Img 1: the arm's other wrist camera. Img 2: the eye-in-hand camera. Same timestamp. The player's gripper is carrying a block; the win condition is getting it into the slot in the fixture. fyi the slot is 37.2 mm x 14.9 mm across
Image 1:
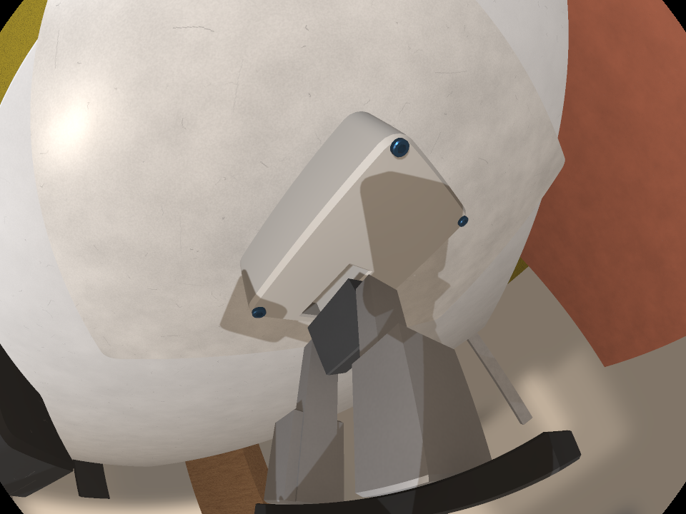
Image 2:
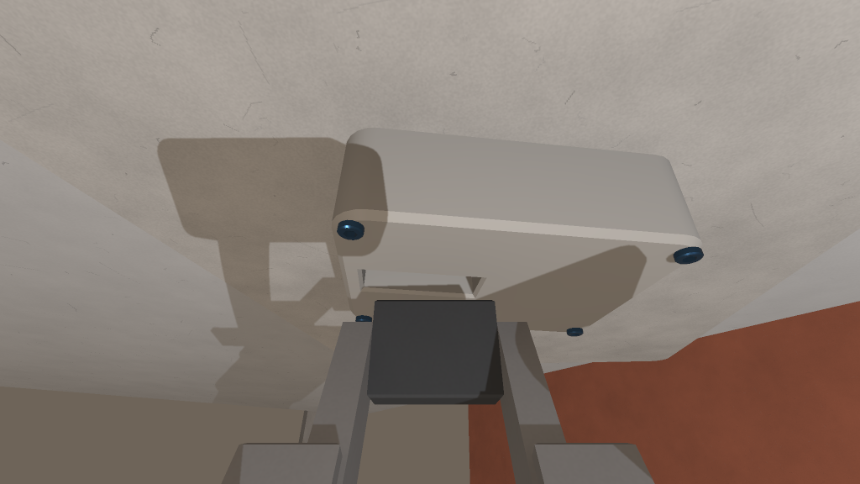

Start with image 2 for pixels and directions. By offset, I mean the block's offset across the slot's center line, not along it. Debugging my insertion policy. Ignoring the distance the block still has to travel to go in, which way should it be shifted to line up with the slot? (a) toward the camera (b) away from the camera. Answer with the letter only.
b
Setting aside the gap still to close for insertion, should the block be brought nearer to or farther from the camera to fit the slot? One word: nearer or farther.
farther
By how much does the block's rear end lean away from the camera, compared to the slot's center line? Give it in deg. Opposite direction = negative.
-2
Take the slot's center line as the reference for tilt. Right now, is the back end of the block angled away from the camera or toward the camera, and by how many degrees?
Toward the camera, 2 degrees
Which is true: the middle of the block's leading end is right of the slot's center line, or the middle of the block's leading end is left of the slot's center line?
right
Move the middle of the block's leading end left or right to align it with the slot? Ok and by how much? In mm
left, 4.5 mm
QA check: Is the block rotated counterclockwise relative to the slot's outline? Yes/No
Yes
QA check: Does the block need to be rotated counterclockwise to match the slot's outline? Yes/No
No
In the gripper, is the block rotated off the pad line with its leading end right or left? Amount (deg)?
0°
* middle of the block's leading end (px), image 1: (335, 305)
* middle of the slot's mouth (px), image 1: (334, 294)
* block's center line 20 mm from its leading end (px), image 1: (354, 343)
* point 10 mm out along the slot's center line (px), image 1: (343, 311)
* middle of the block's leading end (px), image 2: (434, 306)
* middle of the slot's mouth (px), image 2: (420, 284)
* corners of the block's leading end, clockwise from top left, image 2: (377, 300), (491, 300), (487, 312), (381, 312)
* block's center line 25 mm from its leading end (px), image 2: (435, 399)
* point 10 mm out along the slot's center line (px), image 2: (419, 314)
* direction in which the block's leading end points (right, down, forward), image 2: [0.00, -0.85, 0.53]
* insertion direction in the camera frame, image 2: [0.02, -0.86, 0.51]
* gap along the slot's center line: 10.5 mm
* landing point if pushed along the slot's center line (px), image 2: (435, 273)
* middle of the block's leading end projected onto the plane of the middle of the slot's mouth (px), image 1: (326, 286)
